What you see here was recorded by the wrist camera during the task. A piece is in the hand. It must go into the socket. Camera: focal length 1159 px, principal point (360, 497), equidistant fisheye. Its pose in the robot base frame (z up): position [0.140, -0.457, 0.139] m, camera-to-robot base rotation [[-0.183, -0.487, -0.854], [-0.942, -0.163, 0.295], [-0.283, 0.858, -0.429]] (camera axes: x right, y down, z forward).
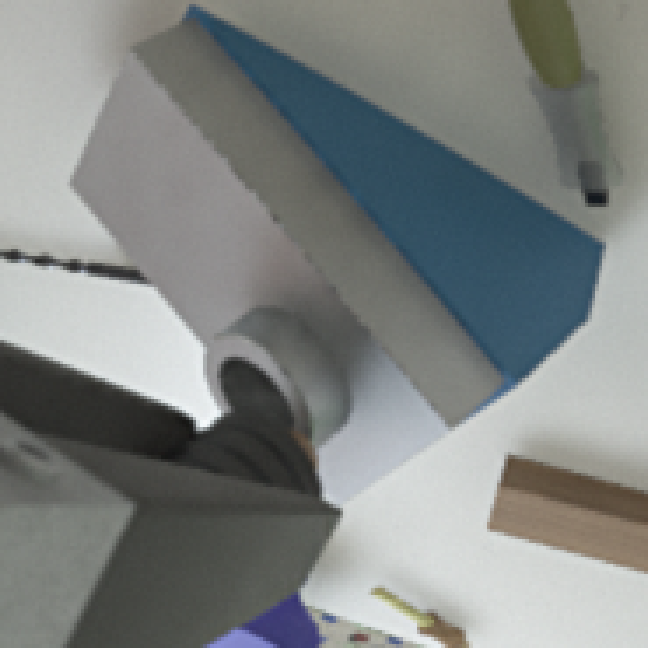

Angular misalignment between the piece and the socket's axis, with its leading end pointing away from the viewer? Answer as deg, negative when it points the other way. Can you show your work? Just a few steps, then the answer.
Leading end at (295, 454)
10 mm back along its center line: (259, 482)
If it were straight, that would be at (254, 489)
The difference has a component of 6.7 px toward the viewer
At about 2.88 px/mm, that's 6.7 / 2.88 = 2.3 mm
Its back end leans asin(2.3 / 10) = 13° that way, so its leading end points away from the viewer
Answer: 13
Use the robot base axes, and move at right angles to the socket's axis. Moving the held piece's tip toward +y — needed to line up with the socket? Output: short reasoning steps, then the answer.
Move toward the bottom of the picture ≈ -11.0 mm, along [-0.57, -0.69, 0.45]
Move away from the viewer ≈ 1.3 mm, along [-0.77, 0.63, -0.01]
y: -11.0 × -0.69 + 1.3 × 0.63 = 8.4 mm
Answer: Yes
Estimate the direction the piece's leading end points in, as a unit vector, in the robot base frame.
[-0.47, -0.22, -0.85]
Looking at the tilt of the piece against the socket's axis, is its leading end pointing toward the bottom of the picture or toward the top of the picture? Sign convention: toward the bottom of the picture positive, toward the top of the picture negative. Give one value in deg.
2
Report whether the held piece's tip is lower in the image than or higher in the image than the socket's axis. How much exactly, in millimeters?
11.0 mm lower
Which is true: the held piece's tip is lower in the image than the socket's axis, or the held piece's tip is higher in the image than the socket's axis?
Lower
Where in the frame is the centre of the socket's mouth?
(255, 401)
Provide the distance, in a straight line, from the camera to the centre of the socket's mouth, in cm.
19.3 cm
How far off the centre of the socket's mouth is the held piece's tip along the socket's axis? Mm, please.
1.2 mm
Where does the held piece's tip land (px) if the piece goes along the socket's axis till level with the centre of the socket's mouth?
(300, 450)
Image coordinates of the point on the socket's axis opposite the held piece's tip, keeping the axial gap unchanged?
(250, 405)
